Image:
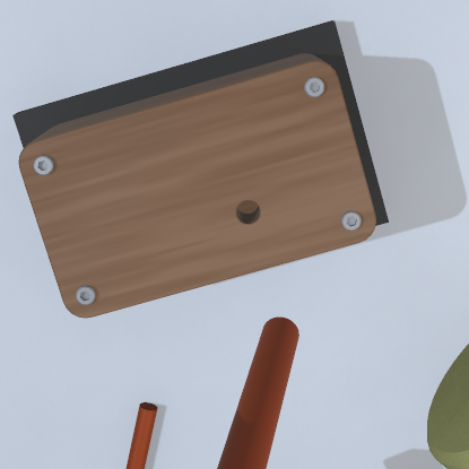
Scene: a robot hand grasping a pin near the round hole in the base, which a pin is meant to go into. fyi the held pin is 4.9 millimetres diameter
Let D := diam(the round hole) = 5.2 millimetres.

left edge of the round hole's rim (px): (236, 212)
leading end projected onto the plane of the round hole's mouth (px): (261, 203)
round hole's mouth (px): (248, 212)

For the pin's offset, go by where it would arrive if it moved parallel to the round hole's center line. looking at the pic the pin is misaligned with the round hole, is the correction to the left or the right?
to the left

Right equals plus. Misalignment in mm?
3 mm
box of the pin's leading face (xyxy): [262, 316, 299, 350]

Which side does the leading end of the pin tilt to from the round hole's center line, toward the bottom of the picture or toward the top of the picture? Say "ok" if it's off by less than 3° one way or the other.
up

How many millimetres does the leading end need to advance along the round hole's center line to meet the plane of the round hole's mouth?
Hard to tell when looking along the axis: probably 72 to 95 mm. A look from the side would settle it.

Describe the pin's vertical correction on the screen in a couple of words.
Move it down

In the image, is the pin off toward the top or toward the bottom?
Top
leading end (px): (280, 333)
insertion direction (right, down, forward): [0.01, -0.16, 0.99]

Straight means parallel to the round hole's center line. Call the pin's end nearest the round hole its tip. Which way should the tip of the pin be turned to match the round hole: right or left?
Left
